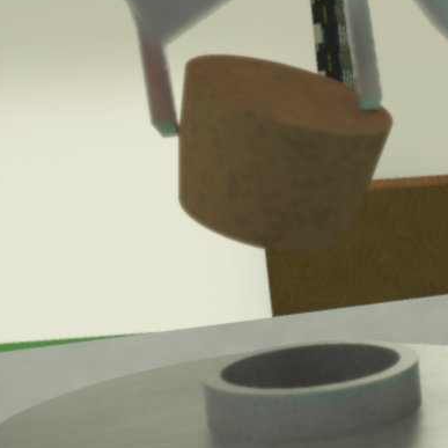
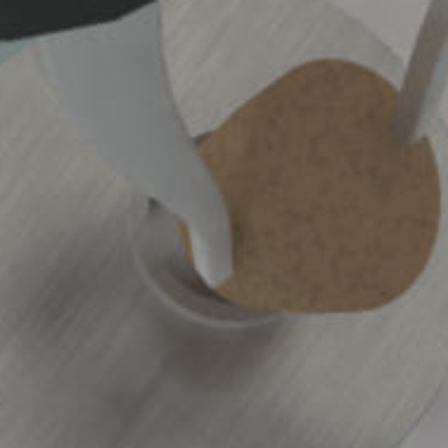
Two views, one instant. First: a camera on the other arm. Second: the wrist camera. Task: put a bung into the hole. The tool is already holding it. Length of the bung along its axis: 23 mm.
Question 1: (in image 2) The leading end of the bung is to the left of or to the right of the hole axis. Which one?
left

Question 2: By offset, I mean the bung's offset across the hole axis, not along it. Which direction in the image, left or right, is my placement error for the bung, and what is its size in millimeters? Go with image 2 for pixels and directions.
Left, 1 mm

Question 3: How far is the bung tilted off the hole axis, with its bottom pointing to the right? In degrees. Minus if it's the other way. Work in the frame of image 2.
-25

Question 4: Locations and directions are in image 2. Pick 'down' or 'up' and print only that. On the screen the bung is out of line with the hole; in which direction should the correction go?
up

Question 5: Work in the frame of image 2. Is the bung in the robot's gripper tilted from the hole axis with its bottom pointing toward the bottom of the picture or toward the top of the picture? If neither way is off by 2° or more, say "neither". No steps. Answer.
neither
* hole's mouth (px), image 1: (311, 364)
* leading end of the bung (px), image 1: (262, 215)
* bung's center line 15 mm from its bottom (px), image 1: (281, 136)
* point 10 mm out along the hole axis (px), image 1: (305, 313)
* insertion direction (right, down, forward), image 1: [0.07, 0.97, 0.24]
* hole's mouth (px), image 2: (236, 215)
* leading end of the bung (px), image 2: (255, 217)
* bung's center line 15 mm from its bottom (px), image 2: (313, 197)
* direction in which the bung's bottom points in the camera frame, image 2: [-0.49, 0.01, 0.87]
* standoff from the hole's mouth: 29 mm
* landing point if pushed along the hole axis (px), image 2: (229, 255)
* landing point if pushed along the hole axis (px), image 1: (280, 374)

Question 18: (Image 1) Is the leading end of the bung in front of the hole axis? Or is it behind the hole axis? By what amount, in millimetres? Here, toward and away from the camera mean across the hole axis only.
in front, 5 mm
